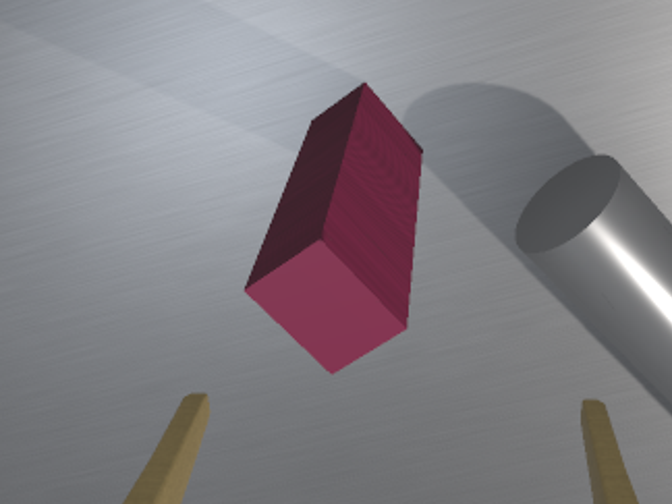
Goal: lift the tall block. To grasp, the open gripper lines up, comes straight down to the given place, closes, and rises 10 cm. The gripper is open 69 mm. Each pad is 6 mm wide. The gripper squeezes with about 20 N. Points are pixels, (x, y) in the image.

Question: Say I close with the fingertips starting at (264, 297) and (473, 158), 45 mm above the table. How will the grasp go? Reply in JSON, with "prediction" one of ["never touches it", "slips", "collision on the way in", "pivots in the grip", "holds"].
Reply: {"prediction": "holds"}
